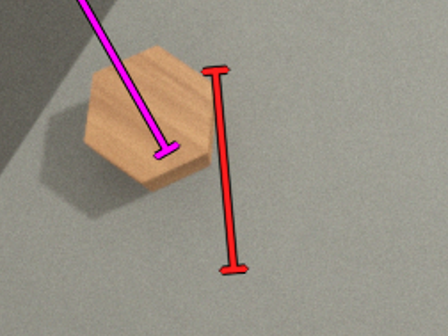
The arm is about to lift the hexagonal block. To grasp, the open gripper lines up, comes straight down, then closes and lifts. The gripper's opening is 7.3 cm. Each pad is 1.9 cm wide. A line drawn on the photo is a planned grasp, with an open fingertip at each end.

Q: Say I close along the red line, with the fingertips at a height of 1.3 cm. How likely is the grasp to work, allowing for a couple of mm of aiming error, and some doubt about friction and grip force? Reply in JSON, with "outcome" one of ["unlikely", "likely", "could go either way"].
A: {"outcome": "unlikely"}
